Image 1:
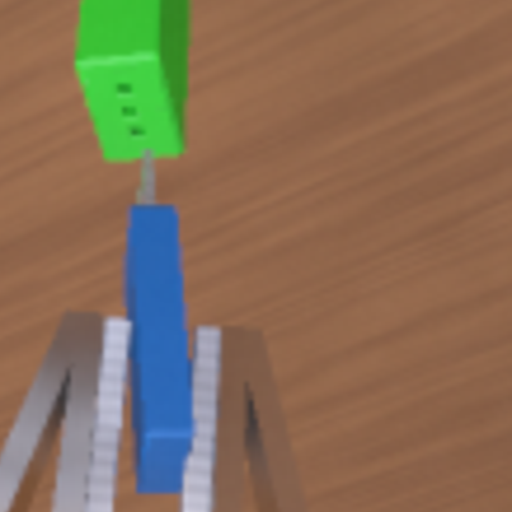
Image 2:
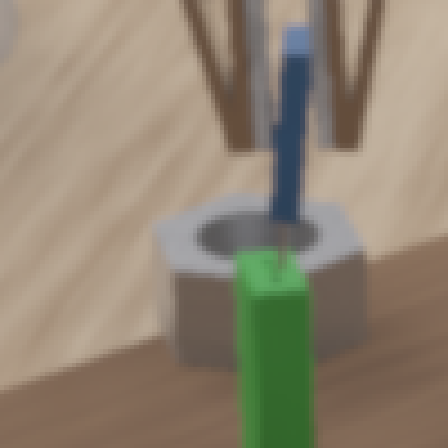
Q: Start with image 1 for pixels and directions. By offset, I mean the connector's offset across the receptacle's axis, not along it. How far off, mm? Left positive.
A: -1.4 mm

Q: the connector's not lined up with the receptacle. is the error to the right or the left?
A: to the right

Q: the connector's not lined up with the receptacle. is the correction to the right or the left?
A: to the left

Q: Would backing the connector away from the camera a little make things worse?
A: Yes

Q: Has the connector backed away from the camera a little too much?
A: Yes

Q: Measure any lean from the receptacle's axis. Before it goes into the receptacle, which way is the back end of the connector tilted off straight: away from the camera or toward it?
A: The back end is tilted 2.2° away from the camera.

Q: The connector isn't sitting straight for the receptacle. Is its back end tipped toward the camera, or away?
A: Away

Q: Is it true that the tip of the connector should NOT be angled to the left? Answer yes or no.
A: yes

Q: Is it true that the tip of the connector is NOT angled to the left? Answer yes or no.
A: no

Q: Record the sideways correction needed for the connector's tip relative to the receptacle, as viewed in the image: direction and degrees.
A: Right, 5.7°

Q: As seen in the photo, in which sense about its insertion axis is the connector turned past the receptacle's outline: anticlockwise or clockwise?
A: clockwise
